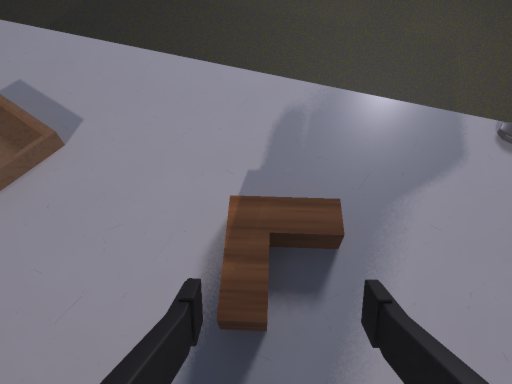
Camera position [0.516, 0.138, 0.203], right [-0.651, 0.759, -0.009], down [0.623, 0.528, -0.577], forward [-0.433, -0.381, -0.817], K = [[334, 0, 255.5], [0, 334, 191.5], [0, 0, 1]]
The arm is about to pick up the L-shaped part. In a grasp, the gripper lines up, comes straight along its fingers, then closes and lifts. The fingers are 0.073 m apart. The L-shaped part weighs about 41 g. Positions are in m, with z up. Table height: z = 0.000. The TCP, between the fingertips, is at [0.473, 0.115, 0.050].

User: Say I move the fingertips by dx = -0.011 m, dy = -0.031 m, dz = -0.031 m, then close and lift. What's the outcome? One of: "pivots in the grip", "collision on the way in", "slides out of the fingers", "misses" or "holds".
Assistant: holds

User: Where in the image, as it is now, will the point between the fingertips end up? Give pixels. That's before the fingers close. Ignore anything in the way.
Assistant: [249, 267]

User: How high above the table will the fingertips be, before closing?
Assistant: 0.019 m
